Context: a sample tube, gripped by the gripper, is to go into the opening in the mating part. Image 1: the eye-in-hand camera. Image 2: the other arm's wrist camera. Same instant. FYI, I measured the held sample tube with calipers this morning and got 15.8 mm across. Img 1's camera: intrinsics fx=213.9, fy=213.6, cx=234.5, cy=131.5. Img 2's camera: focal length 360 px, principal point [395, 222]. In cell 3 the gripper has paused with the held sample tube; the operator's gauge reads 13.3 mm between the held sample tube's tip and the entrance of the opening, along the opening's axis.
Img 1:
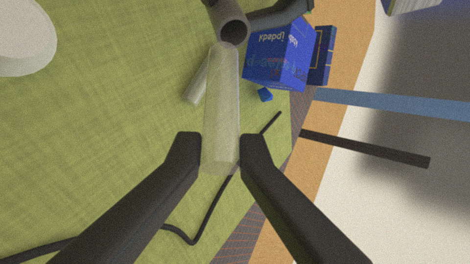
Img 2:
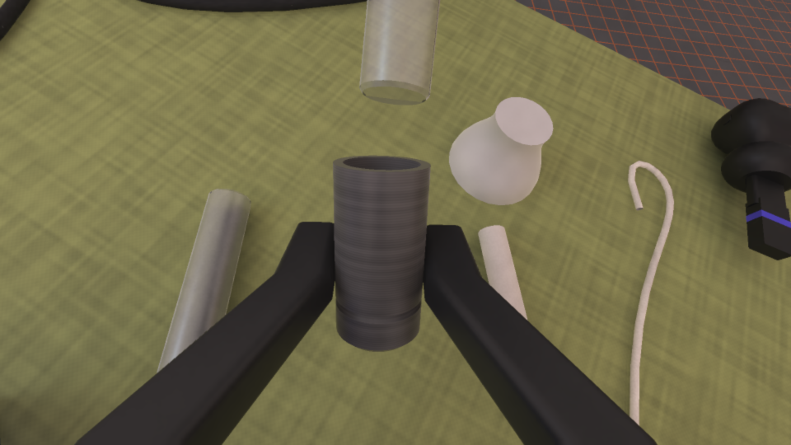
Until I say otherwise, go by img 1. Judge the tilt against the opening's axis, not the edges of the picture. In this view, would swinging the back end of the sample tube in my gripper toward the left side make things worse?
Yes
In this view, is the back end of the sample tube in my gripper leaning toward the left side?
Yes
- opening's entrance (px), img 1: [233, 33]
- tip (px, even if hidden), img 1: [223, 52]
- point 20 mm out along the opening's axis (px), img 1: [243, 55]
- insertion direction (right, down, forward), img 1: [-0.26, -0.82, 0.51]
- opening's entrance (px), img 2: [382, 162]
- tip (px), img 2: [394, 96]
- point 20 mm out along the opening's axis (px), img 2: [384, 59]
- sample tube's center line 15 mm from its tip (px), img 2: [401, 27]
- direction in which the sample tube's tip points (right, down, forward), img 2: [-0.10, 0.99, 0.08]
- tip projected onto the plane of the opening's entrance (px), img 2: [392, 156]
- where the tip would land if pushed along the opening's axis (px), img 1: [218, 38]
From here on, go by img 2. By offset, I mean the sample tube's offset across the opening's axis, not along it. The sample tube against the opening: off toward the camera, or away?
away
